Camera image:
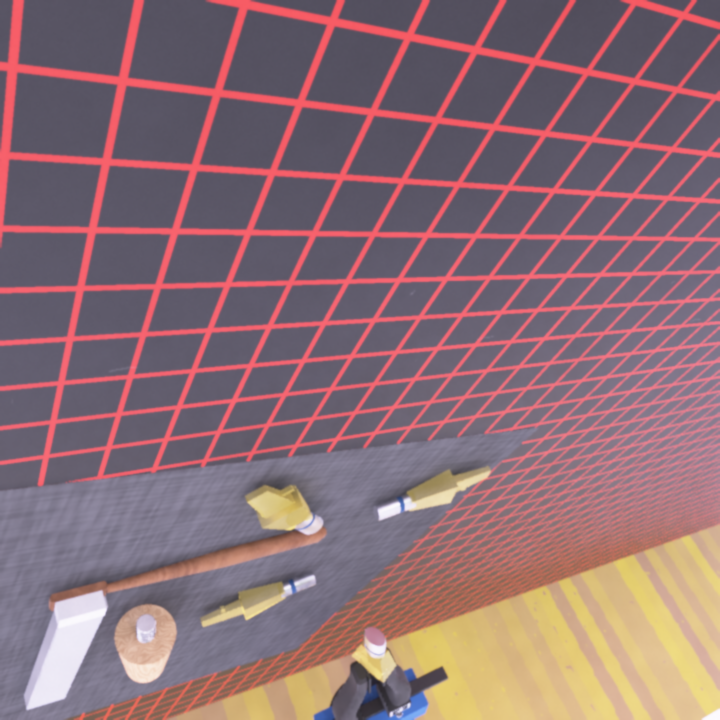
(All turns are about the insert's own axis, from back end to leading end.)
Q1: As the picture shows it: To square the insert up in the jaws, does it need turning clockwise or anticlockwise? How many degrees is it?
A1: clockwise, 27 deg
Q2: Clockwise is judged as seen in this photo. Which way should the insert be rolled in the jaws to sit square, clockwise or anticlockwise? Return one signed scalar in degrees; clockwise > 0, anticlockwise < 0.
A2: 27
